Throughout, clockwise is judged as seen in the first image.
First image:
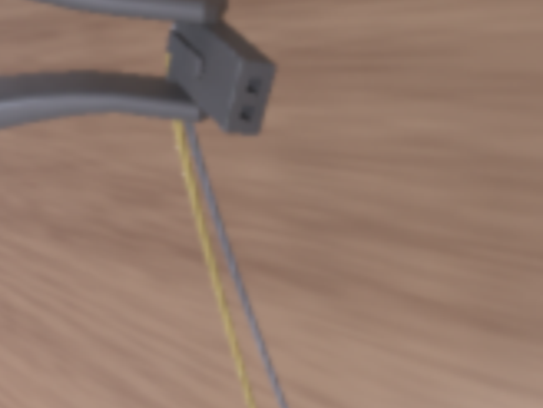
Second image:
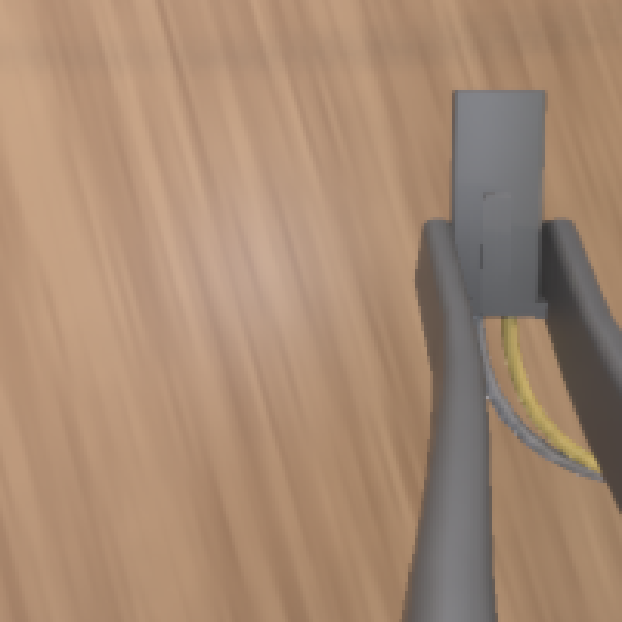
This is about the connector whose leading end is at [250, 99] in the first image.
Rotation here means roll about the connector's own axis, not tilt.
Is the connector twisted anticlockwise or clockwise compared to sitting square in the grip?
clockwise
